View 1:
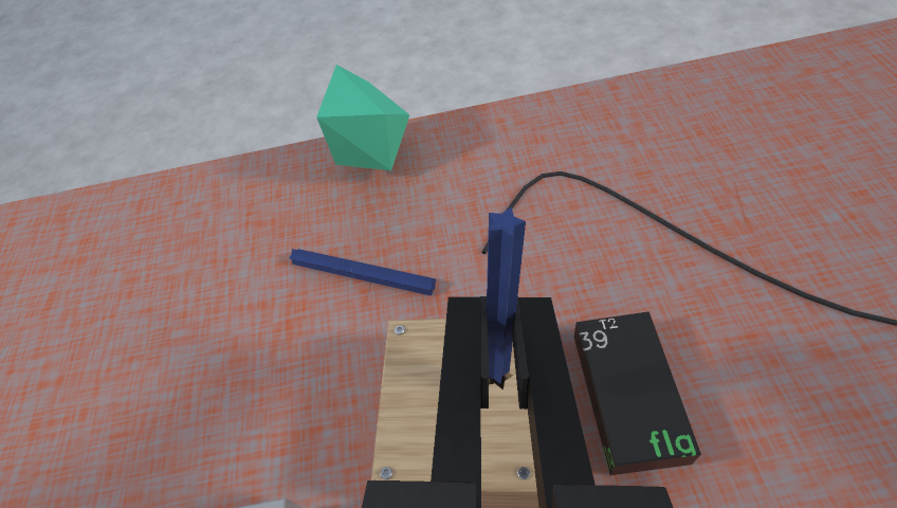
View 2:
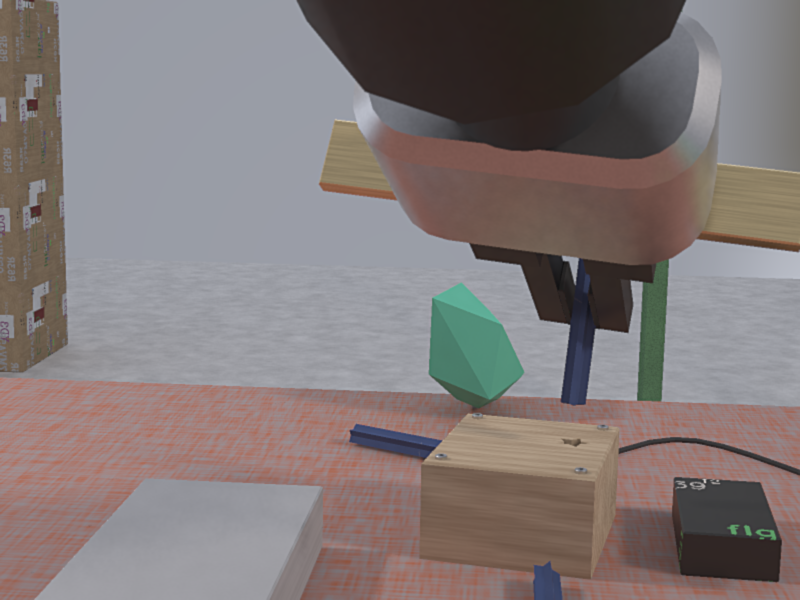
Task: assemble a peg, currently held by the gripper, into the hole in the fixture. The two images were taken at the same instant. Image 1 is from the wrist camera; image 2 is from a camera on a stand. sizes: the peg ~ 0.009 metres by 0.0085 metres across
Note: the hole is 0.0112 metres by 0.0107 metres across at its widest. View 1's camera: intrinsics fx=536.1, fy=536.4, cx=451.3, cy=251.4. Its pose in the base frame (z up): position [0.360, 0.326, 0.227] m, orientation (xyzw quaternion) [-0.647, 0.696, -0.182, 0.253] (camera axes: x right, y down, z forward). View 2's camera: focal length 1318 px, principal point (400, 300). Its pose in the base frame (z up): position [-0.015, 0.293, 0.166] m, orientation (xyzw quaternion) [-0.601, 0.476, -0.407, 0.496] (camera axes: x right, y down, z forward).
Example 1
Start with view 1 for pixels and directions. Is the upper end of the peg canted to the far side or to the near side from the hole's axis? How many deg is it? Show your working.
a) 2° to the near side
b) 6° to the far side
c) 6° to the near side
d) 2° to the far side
If it were straight, the peg would be seen about 23° from end-on
It's seen about 25° from end-on
Its upper end leans 25 - 23 = 2° to the far side, so its tip points to the near side
Answer: d
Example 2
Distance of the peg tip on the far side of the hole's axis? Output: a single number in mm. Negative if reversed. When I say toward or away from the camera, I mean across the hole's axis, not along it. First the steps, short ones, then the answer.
View 1: tip at (495, 372), hole at (497, 375)
View 2: tip at (572, 403), hole at (572, 441)
Let g be the gap along the axis, d the offset away from view 1's camera, and s the offset to the right in view 1
s ≈ -0.5 mm
In view 1 it looks 1.1 mm out along the axis: 0.39 g + 0.92 d = 1.1
In view 2 it looks 13.4 mm out along the axis: 0.96 g + 0.28 d - 0.01 s = 13.4
Solving: g = 15.5 mm, d = -5.4 mm
Answer: -5.4
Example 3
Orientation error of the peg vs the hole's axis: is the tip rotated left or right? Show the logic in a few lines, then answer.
Tip at (495, 372)
50 mm back along its center line: (500, 293)
If it were straight, that would be at (486, 299)
The difference has a component of 15.1 px right
At about 3.64 px/mm, that's 15.1 / 3.64 = 4.1 mm
Its upper end leans asin(4.1 / 50) = 5° that way, so its tip points left
Answer: left
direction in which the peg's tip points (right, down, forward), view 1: [0.04, 0.61, 0.79]
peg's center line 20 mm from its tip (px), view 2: (579, 347)
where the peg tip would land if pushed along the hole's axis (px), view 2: (570, 445)
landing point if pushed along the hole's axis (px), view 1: (497, 389)
